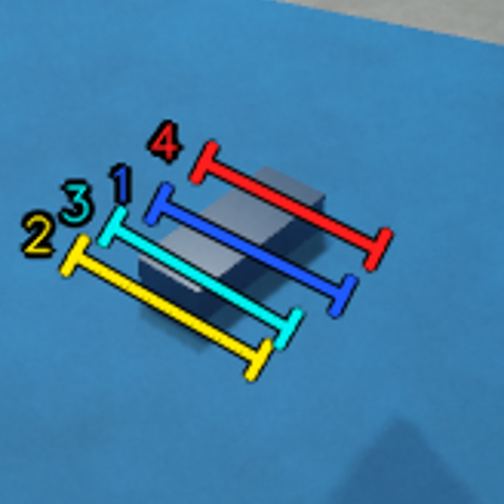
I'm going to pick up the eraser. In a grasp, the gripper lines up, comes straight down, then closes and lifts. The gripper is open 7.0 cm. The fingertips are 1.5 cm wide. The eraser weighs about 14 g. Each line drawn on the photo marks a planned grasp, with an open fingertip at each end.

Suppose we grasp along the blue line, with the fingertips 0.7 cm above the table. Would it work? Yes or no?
Yes
